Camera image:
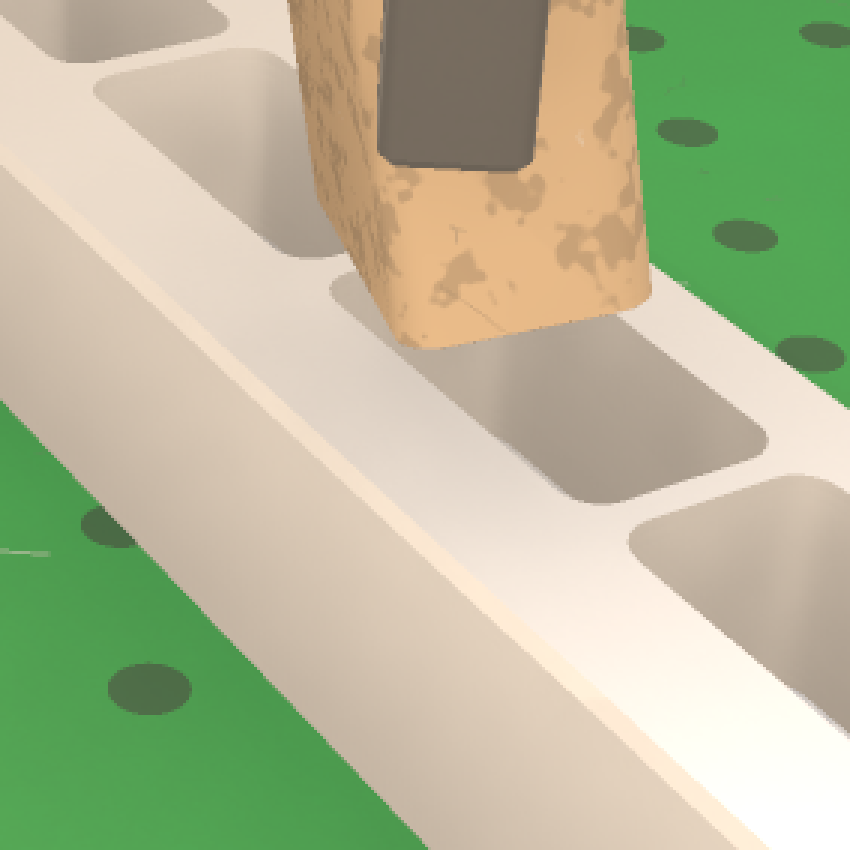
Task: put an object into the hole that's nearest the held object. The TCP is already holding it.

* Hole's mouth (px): (542,361)
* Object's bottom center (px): (474,240)
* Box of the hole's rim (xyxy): [312, 230, 787, 514]
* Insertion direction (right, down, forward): [-0.05, 0.83, 0.55]
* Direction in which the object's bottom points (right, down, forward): [0.14, 0.90, 0.42]
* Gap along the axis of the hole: 17.3 mm
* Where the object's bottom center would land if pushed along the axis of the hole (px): (459,408)
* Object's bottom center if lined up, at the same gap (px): (560,196)
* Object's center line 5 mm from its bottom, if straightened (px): (479,189)
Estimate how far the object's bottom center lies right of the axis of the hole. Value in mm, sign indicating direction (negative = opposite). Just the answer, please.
-7.1
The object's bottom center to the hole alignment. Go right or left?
Right
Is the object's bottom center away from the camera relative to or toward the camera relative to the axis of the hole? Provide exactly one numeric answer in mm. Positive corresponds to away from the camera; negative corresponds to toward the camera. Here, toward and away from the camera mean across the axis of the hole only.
-9.5
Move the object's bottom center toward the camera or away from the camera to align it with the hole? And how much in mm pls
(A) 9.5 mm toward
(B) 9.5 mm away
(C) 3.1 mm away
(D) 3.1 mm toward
B
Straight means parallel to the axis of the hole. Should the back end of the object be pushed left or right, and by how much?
Right, 12°
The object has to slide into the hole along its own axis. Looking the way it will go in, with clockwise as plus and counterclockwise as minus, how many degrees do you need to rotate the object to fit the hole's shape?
-21°
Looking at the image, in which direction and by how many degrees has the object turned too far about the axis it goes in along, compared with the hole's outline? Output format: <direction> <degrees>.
clockwise 21
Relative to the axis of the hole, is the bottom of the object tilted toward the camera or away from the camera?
Toward
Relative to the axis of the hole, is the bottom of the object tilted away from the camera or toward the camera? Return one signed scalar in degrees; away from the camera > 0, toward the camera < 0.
-7
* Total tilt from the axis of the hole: 14 degrees
